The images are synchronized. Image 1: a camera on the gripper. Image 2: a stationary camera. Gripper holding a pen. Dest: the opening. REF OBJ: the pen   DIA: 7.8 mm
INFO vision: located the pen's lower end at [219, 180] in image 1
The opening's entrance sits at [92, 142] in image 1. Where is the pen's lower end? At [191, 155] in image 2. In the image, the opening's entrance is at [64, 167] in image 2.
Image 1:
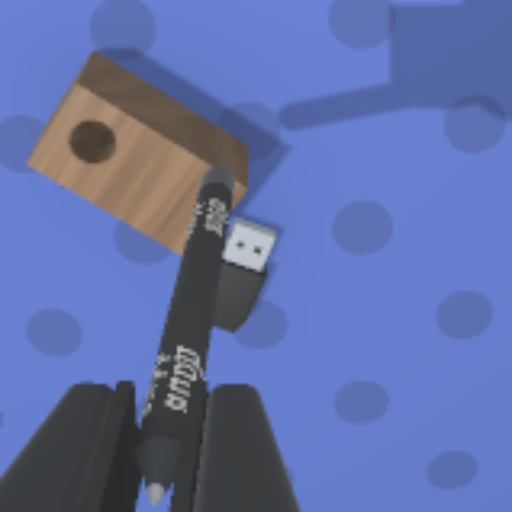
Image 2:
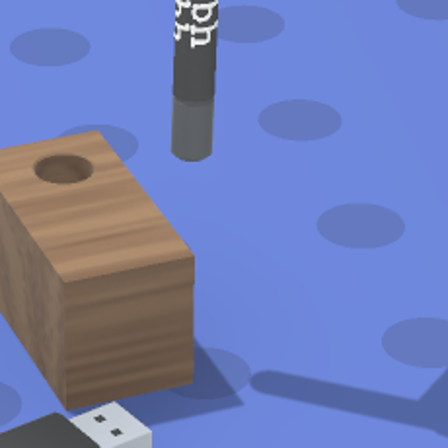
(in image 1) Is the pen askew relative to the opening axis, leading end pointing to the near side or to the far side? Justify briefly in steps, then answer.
If it were straight, the pen would be seen about 25° from end-on
It's seen about 19° from end-on
Its back end leans 25 - 19 = 6° to the near side, so its leading end points to the far side
=> far side
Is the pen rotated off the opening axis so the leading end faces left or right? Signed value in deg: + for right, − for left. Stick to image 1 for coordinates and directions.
3
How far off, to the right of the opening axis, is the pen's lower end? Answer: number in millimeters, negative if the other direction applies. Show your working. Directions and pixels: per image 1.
Leading end at [219, 180], opening at [92, 142]
Gap along the axis ≈ 14.8 mm
Pushed straight in, it lands at [220, 155]
Its miss has a component of 128.1 px right
Scale that way ≈ 4.05 px/mm
Offset = 128.1 / 4.05 = 31.6 mm
=> 31.6
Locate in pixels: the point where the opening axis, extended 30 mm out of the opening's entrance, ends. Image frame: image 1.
[73, 194]
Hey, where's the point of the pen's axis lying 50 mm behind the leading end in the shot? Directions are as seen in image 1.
[201, 264]
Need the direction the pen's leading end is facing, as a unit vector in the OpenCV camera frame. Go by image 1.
[0.00, -0.42, 0.91]
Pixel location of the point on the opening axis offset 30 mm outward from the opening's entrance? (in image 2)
[62, 30]
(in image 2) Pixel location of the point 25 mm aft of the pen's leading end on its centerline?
[196, 30]
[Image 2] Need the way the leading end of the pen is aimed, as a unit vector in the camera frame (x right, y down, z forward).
[-0.02, 0.89, 0.45]
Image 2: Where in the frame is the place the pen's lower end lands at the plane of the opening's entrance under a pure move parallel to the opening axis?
[190, 223]
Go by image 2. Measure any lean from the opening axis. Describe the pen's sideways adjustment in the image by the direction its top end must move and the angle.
Left, 2°
